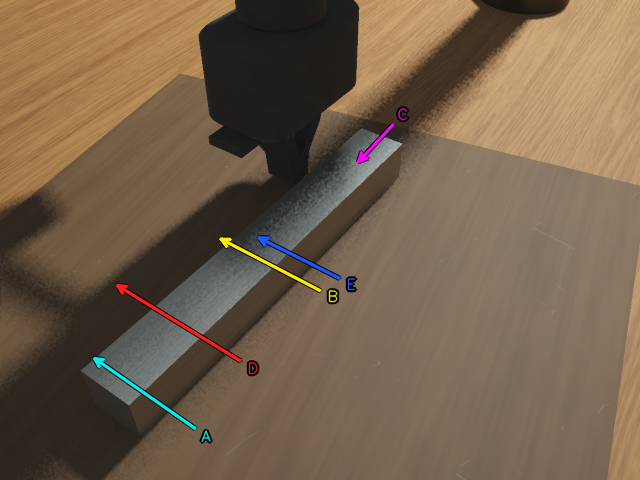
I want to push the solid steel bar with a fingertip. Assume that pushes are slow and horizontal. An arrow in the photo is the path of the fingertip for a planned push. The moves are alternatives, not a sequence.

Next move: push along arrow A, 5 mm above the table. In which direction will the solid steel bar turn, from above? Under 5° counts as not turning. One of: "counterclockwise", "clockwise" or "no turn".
clockwise

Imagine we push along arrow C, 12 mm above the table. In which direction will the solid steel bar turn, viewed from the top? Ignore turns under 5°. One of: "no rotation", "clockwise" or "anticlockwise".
no rotation
